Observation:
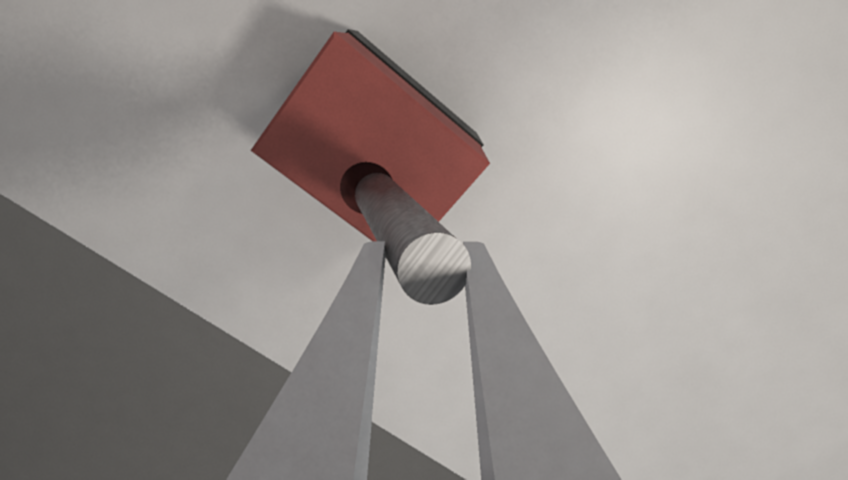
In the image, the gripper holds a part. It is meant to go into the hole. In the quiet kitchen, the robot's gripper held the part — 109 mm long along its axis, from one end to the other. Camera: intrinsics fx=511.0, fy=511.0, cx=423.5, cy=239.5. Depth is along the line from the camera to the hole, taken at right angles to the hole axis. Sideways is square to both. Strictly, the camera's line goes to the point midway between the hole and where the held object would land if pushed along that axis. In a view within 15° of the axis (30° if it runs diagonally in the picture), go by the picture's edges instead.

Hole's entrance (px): [367, 188]
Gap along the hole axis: 2.7 mm
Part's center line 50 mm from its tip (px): [395, 219]
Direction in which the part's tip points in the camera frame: [-0.23, -0.27, 0.94]
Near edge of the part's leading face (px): [383, 174]
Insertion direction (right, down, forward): [0.00, -0.36, 0.93]

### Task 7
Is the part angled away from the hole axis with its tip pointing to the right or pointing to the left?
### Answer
Left
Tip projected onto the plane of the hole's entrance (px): [377, 193]
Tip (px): [377, 194]

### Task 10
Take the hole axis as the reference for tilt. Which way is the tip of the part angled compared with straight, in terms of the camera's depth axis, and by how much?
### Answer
Away from the camera, 9°

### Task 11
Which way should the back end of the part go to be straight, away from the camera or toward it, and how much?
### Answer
Away from the camera, 9 degrees.
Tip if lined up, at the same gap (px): [366, 190]
